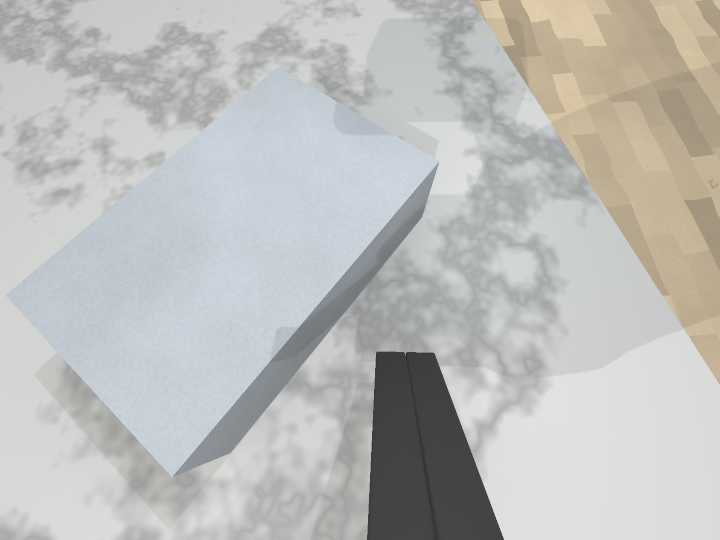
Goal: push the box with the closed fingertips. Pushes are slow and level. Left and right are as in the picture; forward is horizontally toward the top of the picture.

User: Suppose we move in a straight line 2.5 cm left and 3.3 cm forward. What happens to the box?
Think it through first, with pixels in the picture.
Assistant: The push goes from [404, 370] to [314, 255].
In the picture, it goes mostly up.
The center of mass is at [255, 248]. Projected to the push's height, it's at [261, 255].
The push's line passes right of the center of mass.
Pushing up, right of the center of mass, turns it counterclockwise.
Answer: It slides, and turns counterclockwise by about 15° (seen from above).

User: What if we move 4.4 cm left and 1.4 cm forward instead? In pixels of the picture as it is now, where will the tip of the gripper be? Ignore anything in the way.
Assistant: [245, 319]
